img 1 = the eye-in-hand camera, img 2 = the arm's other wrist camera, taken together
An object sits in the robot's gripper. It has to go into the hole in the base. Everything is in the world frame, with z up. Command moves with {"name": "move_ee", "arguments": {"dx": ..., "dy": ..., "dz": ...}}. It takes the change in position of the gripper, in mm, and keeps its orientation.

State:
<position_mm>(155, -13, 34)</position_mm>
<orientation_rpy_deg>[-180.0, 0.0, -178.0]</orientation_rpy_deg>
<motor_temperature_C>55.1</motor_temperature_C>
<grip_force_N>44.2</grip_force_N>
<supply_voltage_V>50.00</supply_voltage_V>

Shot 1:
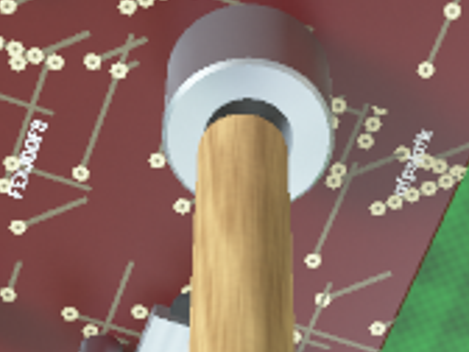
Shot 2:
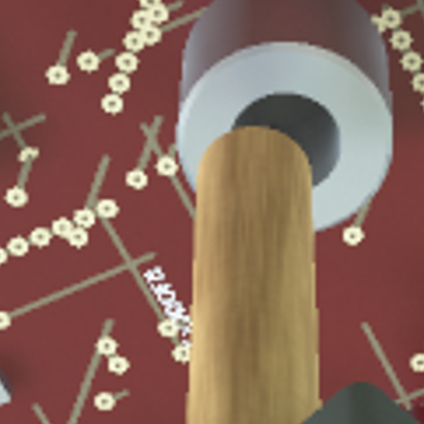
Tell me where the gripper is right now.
(155, -13, 34)
